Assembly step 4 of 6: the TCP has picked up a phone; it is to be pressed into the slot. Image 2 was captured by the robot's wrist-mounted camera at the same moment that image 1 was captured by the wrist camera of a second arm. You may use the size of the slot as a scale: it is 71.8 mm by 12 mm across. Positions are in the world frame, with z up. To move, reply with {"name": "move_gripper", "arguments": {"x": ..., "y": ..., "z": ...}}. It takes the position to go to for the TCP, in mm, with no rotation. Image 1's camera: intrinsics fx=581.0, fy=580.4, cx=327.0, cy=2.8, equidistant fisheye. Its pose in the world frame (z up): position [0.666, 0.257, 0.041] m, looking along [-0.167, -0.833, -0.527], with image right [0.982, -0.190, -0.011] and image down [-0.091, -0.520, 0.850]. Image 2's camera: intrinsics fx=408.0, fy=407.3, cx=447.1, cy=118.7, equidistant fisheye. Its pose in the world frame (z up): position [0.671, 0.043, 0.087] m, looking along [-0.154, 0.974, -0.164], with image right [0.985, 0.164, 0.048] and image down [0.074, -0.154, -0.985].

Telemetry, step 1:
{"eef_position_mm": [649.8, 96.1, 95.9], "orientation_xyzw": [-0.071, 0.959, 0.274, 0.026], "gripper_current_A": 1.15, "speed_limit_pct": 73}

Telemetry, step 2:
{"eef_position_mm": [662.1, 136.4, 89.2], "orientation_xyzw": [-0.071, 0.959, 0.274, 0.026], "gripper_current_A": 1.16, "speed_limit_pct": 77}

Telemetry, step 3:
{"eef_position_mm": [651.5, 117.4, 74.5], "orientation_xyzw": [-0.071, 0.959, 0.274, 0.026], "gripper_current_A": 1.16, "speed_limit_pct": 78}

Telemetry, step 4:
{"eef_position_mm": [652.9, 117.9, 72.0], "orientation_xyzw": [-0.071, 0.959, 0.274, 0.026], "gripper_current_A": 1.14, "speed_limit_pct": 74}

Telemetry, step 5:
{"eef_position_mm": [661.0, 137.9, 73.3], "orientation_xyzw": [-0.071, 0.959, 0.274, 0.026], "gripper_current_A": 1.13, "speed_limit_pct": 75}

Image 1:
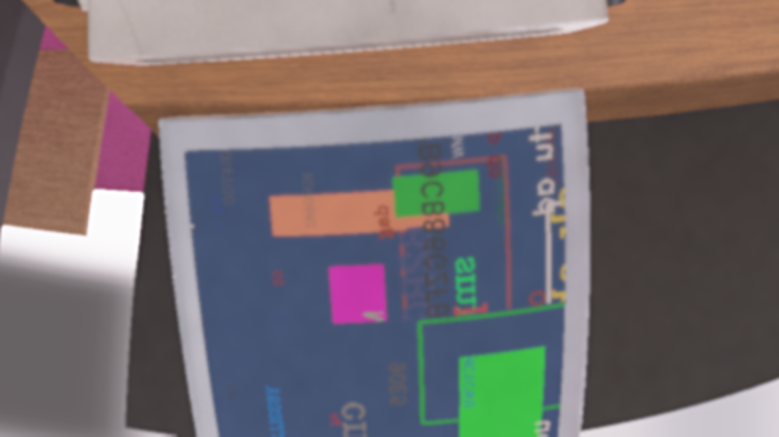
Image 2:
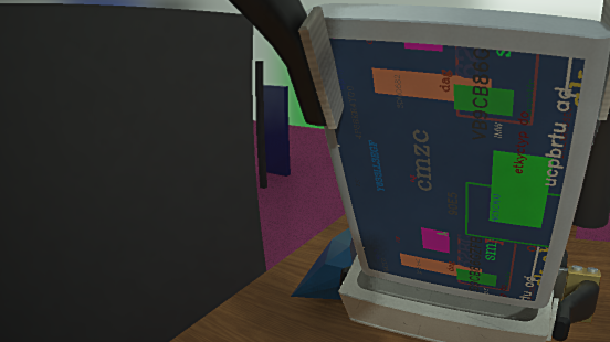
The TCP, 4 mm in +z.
{"name": "move_gripper", "arguments": {"x": 661.0, "y": 137.9, "z": 77.3}}
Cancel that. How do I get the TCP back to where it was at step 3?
{"name": "move_gripper", "arguments": {"x": 651.5, "y": 117.4, "z": 74.5}}
